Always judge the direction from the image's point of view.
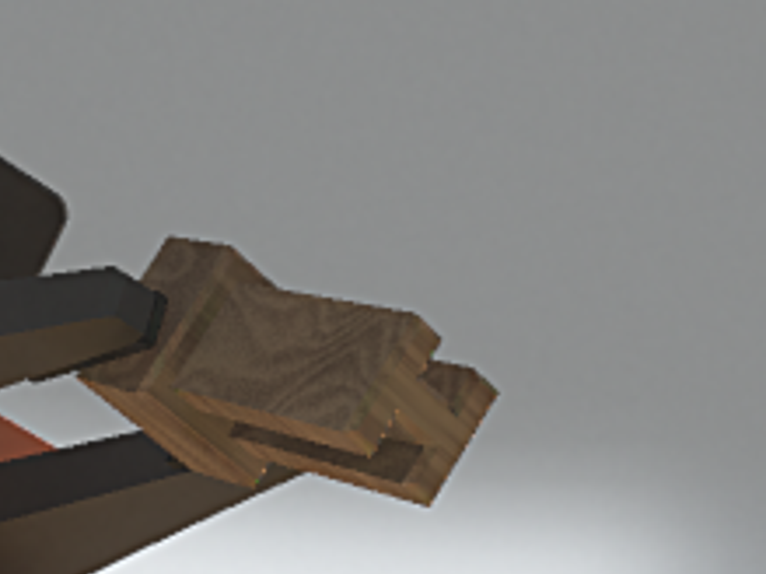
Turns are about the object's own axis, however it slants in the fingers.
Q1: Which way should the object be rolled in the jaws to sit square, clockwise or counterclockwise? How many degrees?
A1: Counterclockwise, 6°
